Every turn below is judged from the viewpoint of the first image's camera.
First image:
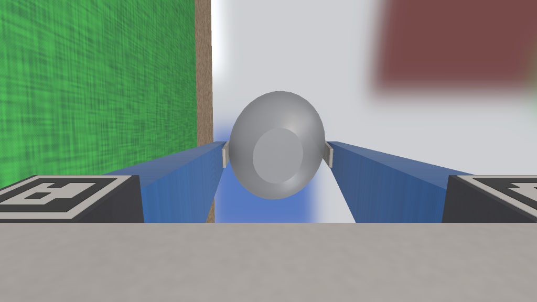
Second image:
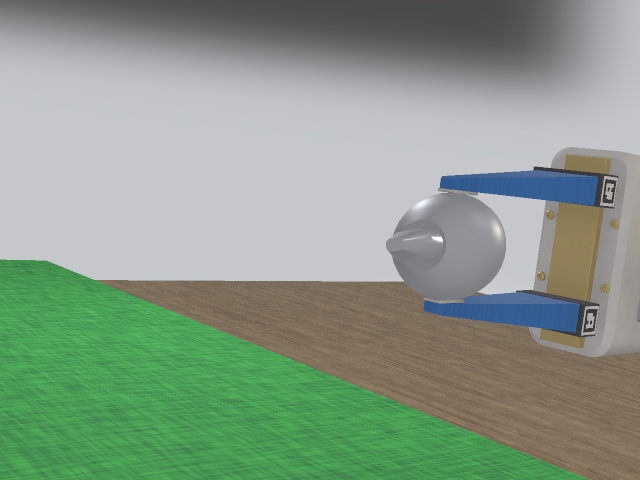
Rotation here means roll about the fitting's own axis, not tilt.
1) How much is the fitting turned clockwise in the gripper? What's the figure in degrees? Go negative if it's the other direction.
15
